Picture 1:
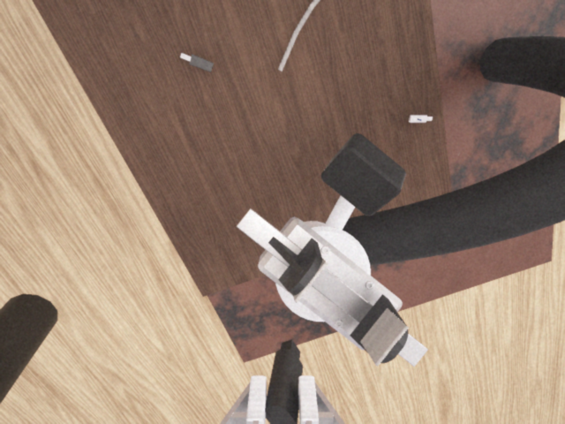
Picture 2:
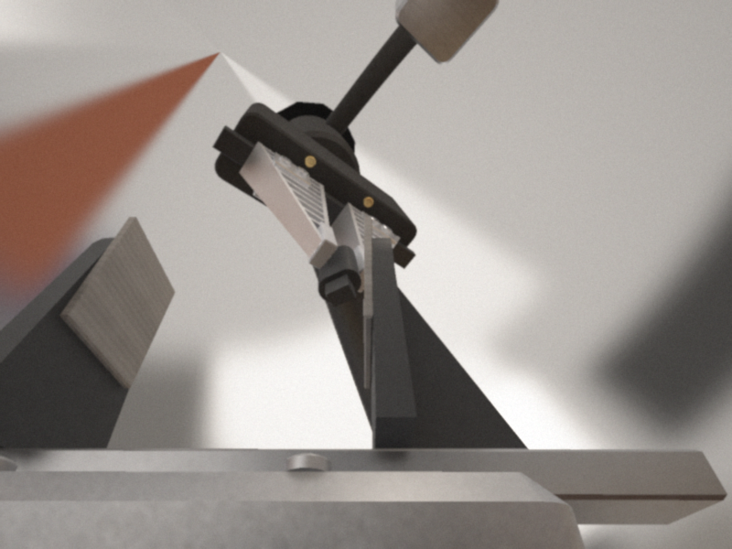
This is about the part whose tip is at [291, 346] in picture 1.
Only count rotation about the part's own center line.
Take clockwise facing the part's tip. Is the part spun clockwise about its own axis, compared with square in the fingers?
yes
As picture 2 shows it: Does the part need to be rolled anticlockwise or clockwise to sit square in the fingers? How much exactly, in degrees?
anticlockwise, 29 degrees
